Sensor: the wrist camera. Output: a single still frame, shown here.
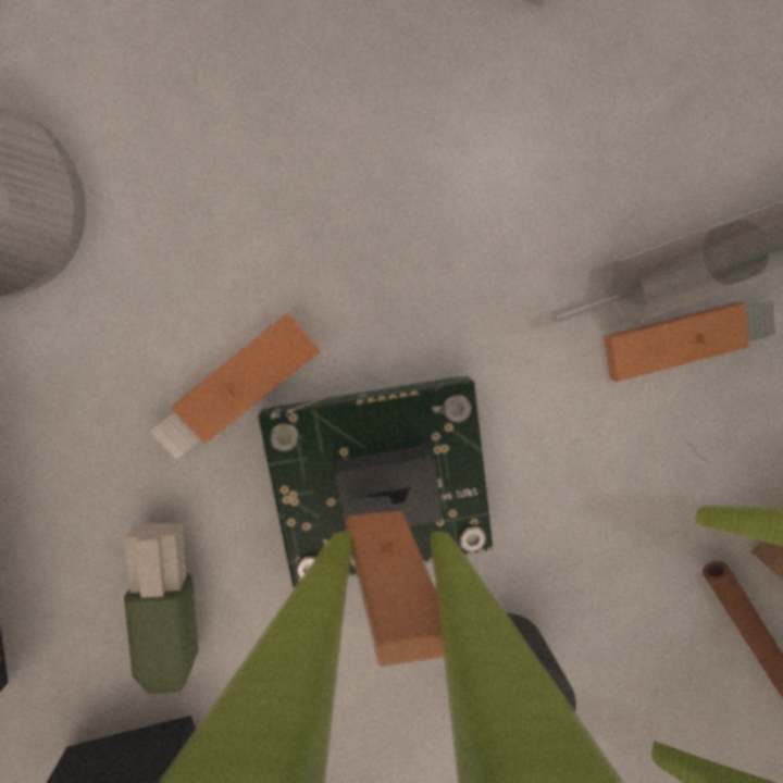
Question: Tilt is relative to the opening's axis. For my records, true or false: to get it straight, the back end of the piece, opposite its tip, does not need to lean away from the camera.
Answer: True
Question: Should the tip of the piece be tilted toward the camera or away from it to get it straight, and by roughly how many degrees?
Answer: Away from the camera, 8°
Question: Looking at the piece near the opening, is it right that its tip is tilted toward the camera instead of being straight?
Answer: Yes
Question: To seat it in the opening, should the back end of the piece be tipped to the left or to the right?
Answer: left
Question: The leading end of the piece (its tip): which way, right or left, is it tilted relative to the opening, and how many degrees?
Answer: Left, 5°
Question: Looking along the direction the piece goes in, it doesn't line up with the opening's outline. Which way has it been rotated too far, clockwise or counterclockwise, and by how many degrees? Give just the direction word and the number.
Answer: clockwise 8
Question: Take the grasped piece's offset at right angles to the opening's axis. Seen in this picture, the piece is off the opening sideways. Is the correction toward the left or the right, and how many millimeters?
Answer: Toward the right, 5.0 mm
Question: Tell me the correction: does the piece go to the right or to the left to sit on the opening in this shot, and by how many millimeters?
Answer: To the right, 5.0 millimeters
